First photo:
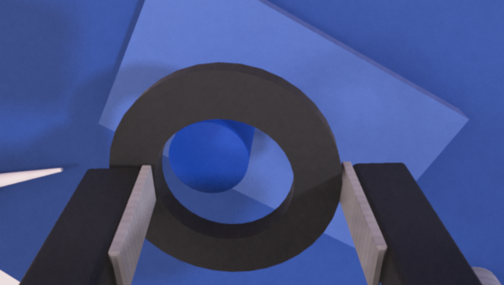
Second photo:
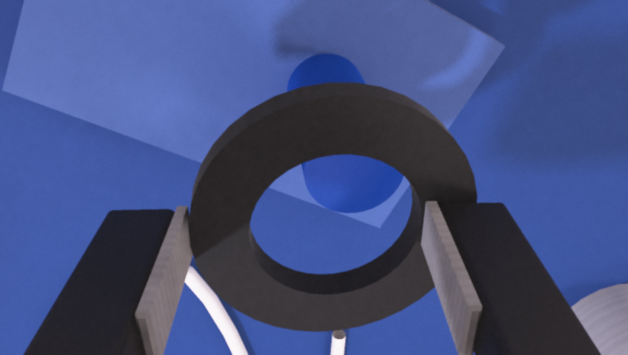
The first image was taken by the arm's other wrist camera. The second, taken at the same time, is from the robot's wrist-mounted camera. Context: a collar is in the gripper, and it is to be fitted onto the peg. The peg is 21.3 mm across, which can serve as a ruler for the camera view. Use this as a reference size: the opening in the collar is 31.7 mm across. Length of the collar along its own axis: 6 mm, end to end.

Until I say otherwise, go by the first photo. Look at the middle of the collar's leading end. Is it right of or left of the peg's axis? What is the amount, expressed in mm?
5.4 mm right
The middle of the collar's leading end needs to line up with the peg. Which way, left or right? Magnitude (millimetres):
5.4 mm left
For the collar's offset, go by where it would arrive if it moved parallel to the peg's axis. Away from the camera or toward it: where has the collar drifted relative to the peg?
Toward it
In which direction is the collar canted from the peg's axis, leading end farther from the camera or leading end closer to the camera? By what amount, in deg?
0.0°
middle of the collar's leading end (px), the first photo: [227, 170]
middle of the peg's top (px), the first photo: [208, 159]
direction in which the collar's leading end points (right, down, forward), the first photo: [0.08, -0.45, 0.89]
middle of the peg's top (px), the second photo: [355, 171]
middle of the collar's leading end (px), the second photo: [331, 211]
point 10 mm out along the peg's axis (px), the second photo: [365, 197]
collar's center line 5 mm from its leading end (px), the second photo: [335, 227]
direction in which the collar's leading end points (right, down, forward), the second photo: [-0.12, -0.53, 0.84]
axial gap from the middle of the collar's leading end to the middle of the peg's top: 10.0 mm
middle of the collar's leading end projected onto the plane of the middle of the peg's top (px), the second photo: [324, 184]
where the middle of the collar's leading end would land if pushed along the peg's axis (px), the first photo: [232, 151]
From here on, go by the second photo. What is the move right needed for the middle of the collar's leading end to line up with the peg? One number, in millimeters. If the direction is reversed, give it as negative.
7.0
